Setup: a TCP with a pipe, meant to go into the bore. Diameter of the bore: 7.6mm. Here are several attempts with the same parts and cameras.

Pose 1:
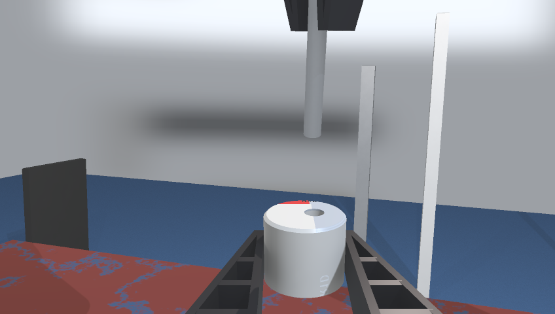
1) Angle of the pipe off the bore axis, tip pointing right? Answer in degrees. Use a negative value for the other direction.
-2

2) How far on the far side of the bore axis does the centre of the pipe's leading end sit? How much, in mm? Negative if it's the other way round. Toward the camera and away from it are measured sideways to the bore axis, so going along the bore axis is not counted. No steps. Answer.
-2

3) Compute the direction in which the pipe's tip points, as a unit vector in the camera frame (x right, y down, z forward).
[-0.01, 0.87, 0.50]

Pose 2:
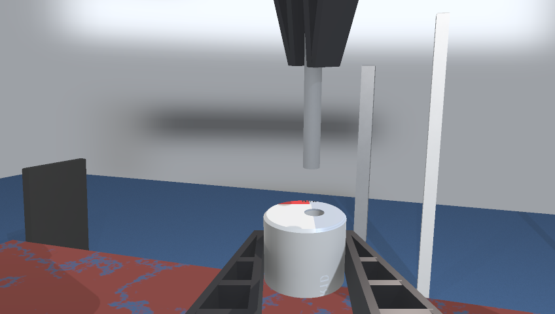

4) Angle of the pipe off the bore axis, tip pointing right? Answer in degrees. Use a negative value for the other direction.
0

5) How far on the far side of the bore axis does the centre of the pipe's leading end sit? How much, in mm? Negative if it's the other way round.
1

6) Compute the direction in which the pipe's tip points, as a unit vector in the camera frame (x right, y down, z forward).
[0.00, 0.97, 0.26]

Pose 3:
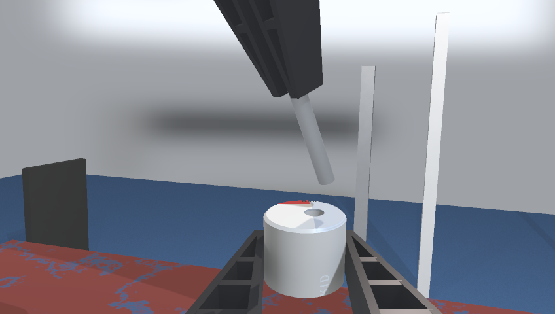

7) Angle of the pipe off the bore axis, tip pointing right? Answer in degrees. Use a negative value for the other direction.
18

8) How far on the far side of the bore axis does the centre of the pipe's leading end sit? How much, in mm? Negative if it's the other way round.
3

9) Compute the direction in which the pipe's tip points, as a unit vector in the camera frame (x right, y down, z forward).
[0.32, 0.86, 0.40]

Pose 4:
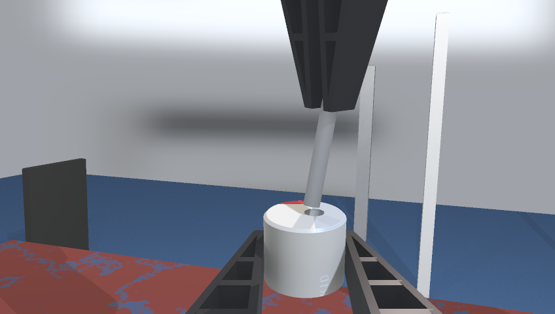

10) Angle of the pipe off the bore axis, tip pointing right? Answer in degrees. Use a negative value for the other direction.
-9

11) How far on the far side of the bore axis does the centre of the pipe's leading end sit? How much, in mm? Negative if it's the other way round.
-1

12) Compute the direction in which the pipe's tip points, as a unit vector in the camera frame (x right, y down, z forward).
[-0.17, 0.98, 0.10]

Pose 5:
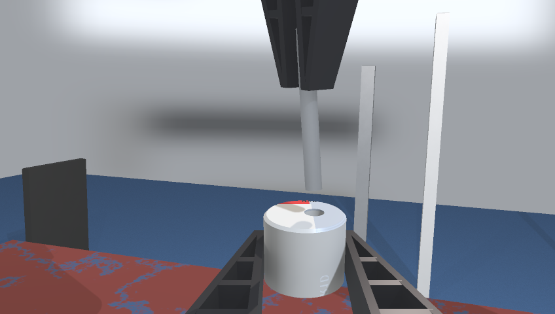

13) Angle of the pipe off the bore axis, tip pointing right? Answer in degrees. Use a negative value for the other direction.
4

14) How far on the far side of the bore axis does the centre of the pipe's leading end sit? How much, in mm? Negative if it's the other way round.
-2

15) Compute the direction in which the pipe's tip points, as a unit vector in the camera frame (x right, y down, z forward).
[0.07, 0.98, 0.17]

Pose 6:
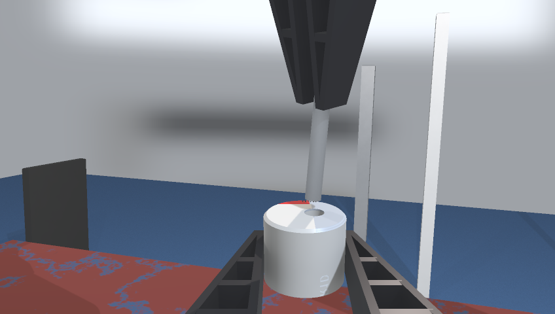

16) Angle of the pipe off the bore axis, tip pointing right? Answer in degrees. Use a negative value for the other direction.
-4

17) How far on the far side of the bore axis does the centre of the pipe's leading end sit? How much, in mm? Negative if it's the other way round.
4

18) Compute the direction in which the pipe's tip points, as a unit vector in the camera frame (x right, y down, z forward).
[-0.08, 0.98, 0.21]

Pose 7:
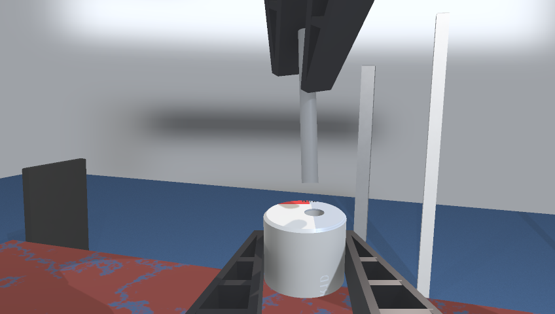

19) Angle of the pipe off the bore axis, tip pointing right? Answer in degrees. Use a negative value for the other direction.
2

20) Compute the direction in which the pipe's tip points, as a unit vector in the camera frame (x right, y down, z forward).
[0.02, 1.00, -0.05]

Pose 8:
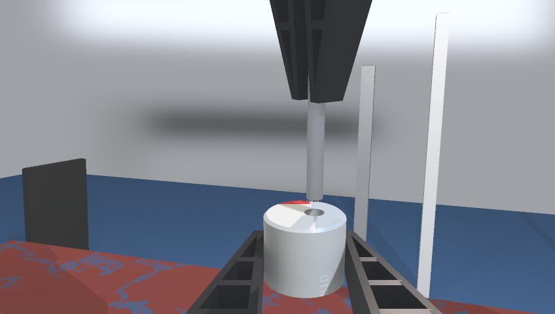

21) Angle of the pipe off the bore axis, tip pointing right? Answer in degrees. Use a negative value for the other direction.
0

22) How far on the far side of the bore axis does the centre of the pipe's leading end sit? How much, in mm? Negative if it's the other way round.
0

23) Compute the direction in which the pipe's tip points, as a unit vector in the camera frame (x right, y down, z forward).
[0.00, 0.97, 0.25]
